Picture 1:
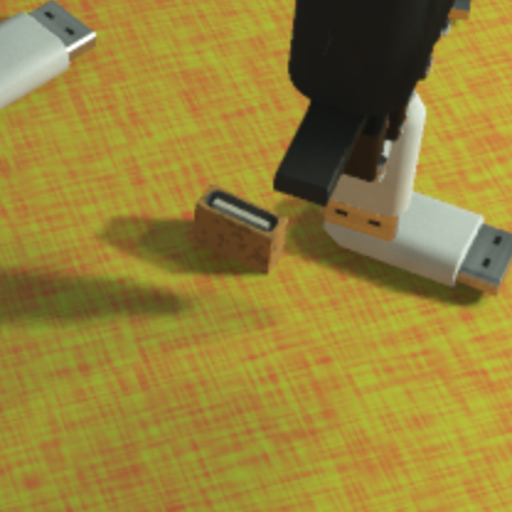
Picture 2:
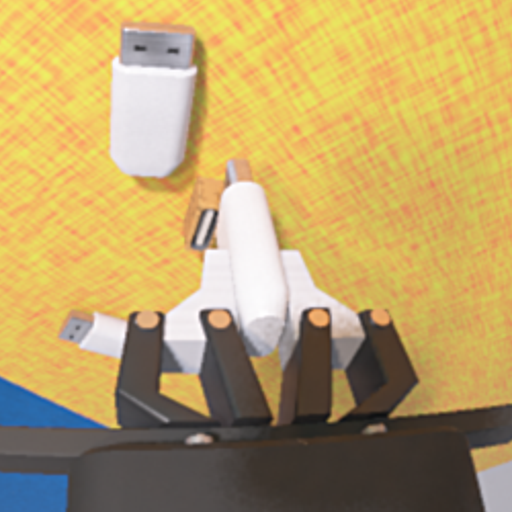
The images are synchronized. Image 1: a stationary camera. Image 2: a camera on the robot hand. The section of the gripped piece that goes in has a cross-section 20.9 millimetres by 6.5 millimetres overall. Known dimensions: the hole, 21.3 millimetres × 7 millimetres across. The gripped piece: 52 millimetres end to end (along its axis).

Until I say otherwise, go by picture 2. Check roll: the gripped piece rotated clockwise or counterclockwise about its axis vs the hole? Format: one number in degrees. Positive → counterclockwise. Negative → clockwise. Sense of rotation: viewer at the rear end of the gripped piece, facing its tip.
9
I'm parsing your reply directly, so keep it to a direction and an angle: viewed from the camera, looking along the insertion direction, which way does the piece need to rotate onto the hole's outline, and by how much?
clockwise 9°
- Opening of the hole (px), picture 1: (241, 210)
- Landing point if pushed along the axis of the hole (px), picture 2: (229, 155)
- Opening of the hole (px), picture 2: (204, 230)
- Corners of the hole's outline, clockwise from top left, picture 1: (214, 187), (282, 218), (269, 234), (201, 203)
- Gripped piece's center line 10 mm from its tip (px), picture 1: (363, 198)
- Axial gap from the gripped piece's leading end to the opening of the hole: 15 mm
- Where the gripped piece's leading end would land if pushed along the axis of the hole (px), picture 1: (354, 260)
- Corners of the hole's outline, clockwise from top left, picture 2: (202, 207), (222, 210), (206, 251), (188, 248)
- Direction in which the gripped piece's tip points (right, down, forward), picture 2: [-0.01, -0.79, 0.62]
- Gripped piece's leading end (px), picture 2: (234, 186)
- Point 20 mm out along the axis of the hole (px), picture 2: (208, 274)
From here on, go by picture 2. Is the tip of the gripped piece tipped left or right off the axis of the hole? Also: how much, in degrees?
Left, 2 degrees
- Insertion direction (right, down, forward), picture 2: [0.02, -0.79, 0.61]
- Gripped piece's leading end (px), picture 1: (359, 223)
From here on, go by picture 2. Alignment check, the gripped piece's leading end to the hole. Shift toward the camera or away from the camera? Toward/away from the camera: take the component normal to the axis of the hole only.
Away
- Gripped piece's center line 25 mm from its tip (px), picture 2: (246, 250)
